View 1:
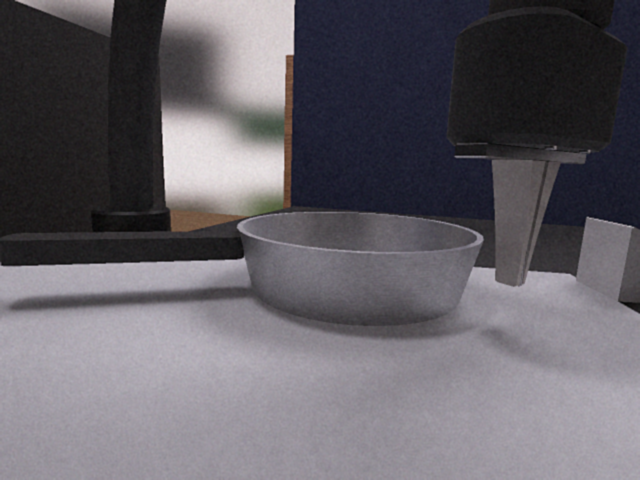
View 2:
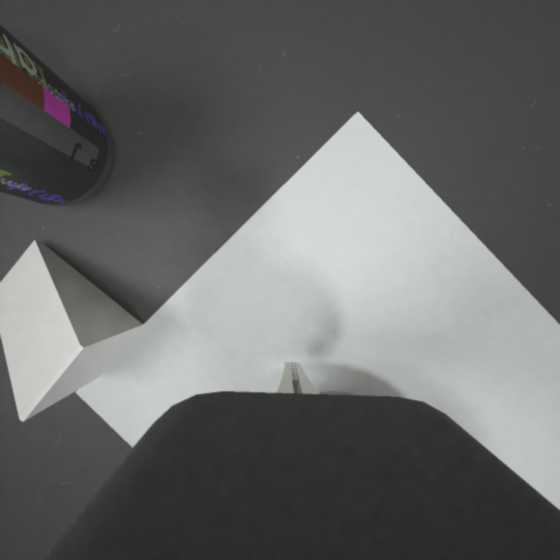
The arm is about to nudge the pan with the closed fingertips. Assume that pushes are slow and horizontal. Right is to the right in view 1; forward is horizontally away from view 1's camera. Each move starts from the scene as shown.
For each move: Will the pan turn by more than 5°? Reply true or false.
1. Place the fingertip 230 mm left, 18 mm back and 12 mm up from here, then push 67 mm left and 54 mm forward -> true
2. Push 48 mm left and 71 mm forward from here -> true
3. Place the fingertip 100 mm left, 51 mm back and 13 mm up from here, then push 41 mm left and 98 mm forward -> true
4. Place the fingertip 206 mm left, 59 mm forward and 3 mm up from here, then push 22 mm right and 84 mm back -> true
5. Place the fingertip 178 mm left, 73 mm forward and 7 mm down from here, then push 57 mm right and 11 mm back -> false
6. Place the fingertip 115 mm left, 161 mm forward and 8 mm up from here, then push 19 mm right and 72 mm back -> false
